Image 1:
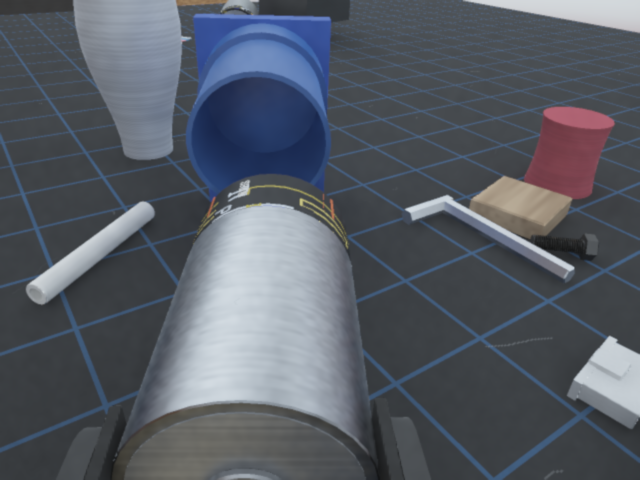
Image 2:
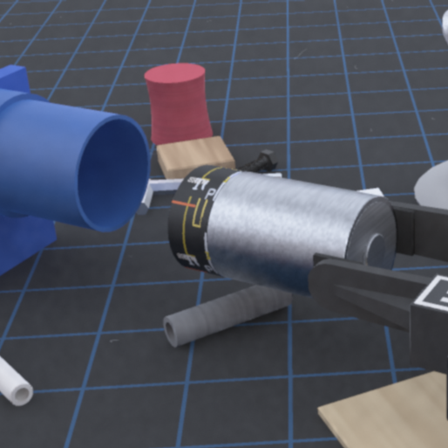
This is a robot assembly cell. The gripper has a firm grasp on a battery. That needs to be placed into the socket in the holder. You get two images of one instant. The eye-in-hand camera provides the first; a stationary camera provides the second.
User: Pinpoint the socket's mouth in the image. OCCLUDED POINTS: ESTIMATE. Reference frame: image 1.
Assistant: (259, 144)
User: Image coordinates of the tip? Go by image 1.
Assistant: (273, 240)
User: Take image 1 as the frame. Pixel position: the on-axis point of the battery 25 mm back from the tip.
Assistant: (266, 311)
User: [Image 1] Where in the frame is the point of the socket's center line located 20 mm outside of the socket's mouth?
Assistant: (256, 177)
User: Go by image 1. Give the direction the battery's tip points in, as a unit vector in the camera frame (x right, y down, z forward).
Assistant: [-0.02, -0.51, 0.86]
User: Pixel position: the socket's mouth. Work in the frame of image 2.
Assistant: (114, 173)
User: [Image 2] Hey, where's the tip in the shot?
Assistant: (200, 217)
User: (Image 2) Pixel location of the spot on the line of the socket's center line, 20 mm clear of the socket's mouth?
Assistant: (166, 183)
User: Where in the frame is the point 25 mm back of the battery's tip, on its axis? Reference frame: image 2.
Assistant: (267, 231)
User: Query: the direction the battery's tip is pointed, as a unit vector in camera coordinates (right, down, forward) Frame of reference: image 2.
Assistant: [-0.87, -0.18, 0.47]
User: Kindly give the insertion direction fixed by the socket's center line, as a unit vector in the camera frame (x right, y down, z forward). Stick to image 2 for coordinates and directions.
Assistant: [-0.89, -0.18, 0.42]
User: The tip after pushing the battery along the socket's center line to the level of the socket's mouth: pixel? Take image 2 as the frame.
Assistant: (126, 201)
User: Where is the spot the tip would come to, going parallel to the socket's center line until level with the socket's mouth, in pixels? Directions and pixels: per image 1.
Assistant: (275, 184)
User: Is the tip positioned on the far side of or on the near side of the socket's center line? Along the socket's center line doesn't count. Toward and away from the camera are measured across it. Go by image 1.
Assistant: Far side
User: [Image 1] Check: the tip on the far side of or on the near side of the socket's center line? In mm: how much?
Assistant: Far side, 11.1 mm
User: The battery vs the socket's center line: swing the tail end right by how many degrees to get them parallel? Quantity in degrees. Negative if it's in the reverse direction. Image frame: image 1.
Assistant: 3
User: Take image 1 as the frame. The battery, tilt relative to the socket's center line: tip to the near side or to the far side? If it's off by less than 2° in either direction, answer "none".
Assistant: none
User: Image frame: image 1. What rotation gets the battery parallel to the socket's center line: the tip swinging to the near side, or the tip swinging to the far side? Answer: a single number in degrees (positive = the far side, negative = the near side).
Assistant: -1
